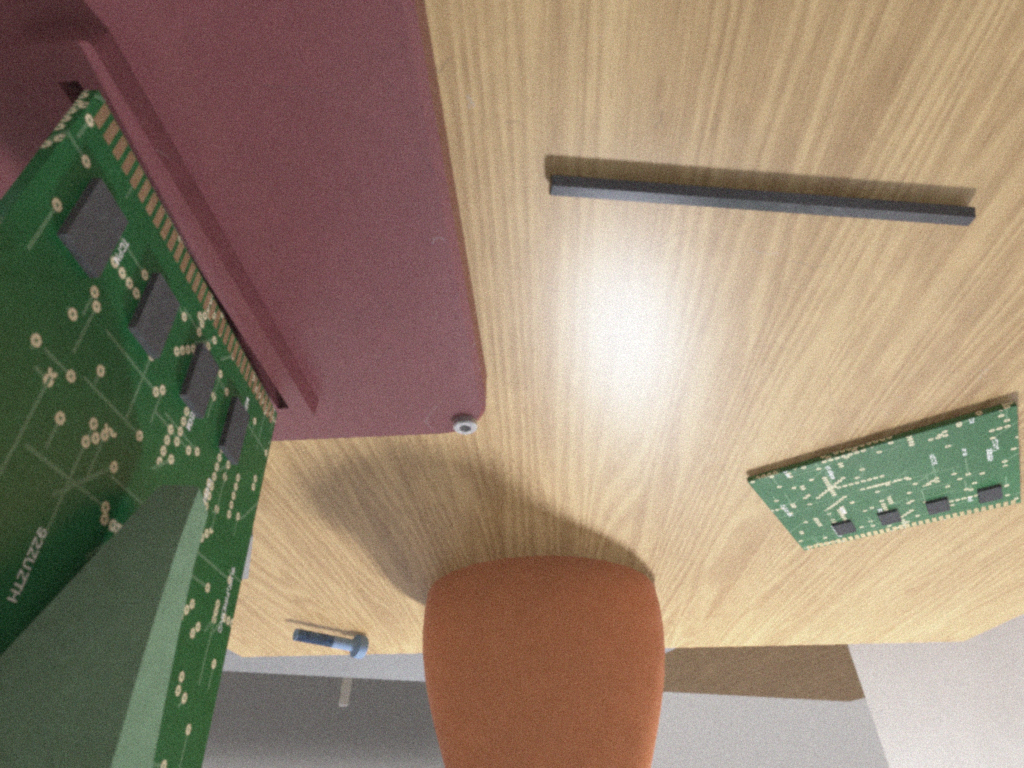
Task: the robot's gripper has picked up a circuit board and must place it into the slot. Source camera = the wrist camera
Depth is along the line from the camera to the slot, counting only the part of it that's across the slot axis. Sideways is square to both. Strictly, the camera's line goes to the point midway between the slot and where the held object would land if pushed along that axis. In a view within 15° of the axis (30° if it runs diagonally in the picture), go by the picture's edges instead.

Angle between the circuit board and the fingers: 24°
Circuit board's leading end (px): [208, 297]
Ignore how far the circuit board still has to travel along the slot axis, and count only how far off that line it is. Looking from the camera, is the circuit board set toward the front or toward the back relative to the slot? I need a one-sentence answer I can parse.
It is set toward the front.
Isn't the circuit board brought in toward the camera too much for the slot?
Yes
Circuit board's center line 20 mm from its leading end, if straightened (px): [163, 396]
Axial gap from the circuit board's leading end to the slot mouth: 2 mm
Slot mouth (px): [205, 290]
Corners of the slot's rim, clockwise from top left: [59, 85], [80, 84], [288, 407], [277, 407]
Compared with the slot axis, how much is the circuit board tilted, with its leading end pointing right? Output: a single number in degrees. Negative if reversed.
-3
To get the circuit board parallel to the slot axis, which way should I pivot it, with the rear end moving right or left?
Left
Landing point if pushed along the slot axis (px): [213, 286]
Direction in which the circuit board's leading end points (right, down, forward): [-0.07, -0.80, 0.60]
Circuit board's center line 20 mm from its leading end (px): [173, 397]
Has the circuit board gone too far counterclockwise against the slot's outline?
No
